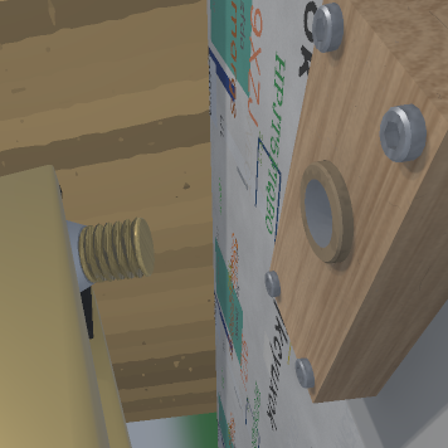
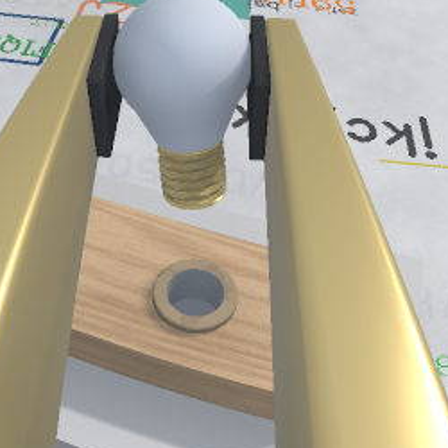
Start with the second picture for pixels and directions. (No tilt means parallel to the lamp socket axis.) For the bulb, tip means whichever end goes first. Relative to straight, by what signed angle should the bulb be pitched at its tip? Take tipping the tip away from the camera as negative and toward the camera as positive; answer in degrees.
-13°
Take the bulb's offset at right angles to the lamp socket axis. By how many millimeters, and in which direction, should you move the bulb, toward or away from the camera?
0.9 mm toward the camera
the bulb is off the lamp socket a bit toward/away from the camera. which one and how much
away, 0.9 mm
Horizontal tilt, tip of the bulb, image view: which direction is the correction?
Left
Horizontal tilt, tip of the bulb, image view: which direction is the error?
Right
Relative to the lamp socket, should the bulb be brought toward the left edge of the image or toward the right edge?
It should be brought toward the right edge.
